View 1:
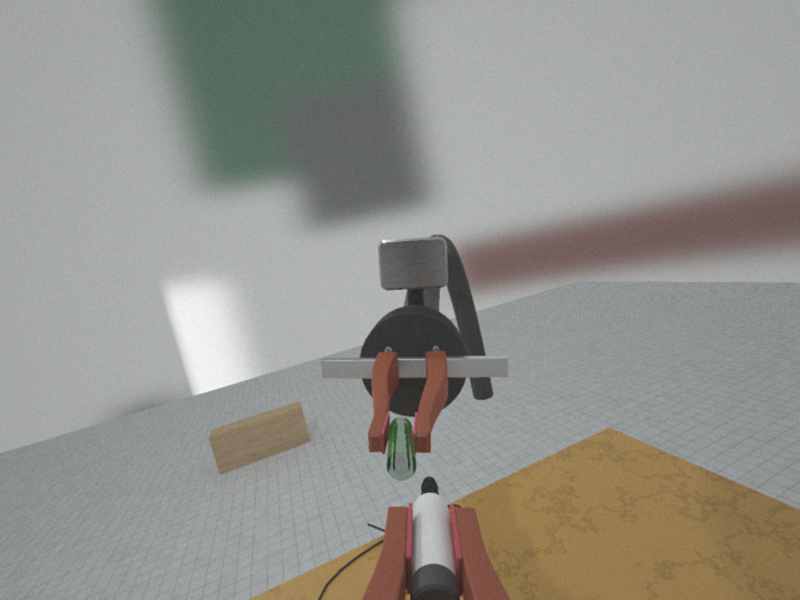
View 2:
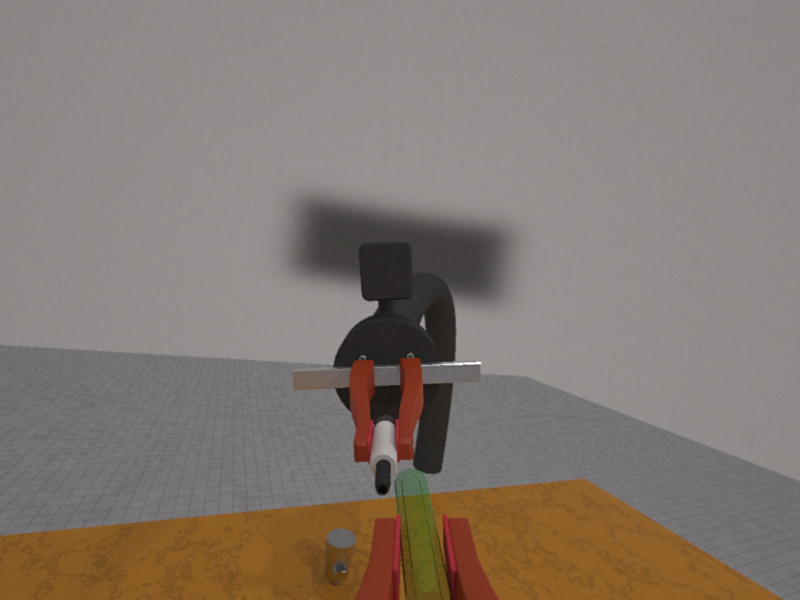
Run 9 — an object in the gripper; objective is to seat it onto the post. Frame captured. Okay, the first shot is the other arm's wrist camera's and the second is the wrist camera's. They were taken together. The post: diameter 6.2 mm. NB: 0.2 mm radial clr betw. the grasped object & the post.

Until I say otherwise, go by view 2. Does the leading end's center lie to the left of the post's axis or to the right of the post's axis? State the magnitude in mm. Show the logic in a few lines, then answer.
Leading end at (410, 482), post at (382, 489)
Gap along the axis ≈ 3.5 mm
Pushed straight on, it lands at (410, 476)
Its miss has a component of 27.7 px to the right
Scale that way ≈ 2.74 px/mm
Offset = 27.7 / 2.74 = 10.1 mm
Answer: right, 10.1 mm
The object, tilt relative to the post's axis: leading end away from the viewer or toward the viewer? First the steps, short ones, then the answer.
If it were straight, the object would be seen about 33° from end-on
It's seen about 38° from end-on
Its tail end leans 38 - 33 = 5° away from the viewer, so its leading end points toward the viewer
Answer: toward
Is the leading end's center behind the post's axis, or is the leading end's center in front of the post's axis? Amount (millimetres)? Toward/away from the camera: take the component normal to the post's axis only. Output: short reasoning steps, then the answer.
View 2: leading end at (410, 482), post at (382, 489)
View 1: leading end at (401, 465), post at (429, 482)
Let g be the gap along the axis, d the offset away from view 2's camera, and s the offset to the right in view 2
s ≈ 10.1 mm
In view 2 it looks -2.5 mm out along the axis: 0.55 g + 0.83 d - 0.05 s = -2.5
In view 1 it looks 5.9 mm out along the axis: 0.49 g - 0.87 d + 0.01 s = 5.9
Solving: g = 3.5 mm, d = -4.7 mm
Answer: in front, 4.7 mm
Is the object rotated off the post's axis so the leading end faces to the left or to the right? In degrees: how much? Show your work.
Leading end at (410, 482)
30 mm back along its center line: (421, 556)
If it were straight, that would be at (415, 548)
The difference has a component of 6.2 px to the right
At about 3.63 px/mm, that's 6.2 / 3.63 = 1.7 mm
Its tail end leans asin(1.7 / 30) = 3° that way, so its leading end points to the left
Answer: left, 3°
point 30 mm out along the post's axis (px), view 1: (427, 445)
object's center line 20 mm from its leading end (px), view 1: (401, 446)
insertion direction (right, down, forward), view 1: [-0.05, 0.06, -1.00]
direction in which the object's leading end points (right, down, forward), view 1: [0.00, -0.03, -1.00]
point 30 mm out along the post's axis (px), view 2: (379, 554)
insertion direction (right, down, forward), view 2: [-0.02, -0.11, 0.99]
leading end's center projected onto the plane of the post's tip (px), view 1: (401, 470)
